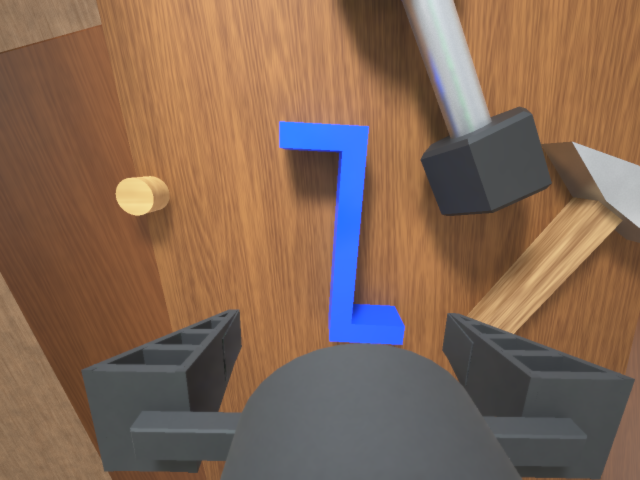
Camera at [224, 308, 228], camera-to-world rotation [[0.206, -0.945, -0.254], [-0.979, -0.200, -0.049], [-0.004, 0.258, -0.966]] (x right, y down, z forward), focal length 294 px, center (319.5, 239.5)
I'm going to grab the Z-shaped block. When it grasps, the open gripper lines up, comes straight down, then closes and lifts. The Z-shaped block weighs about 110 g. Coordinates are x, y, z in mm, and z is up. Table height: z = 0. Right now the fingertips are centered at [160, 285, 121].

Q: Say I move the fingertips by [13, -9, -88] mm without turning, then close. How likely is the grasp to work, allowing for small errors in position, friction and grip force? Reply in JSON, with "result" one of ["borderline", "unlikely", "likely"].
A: {"result": "borderline"}

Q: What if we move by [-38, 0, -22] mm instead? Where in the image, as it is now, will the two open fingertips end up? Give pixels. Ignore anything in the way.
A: [241, 369] and [403, 371]

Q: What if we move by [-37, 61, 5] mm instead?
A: [80, 384] and [280, 387]

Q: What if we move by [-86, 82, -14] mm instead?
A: [67, 429] and [229, 432]

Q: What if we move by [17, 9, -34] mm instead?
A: [245, 259] and [411, 262]

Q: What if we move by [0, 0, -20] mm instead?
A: [251, 305] and [427, 308]

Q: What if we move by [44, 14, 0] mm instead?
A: [220, 218] and [446, 221]

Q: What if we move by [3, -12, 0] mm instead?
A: [270, 327] and [474, 330]

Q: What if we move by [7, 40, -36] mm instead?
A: [184, 263] and [346, 266]
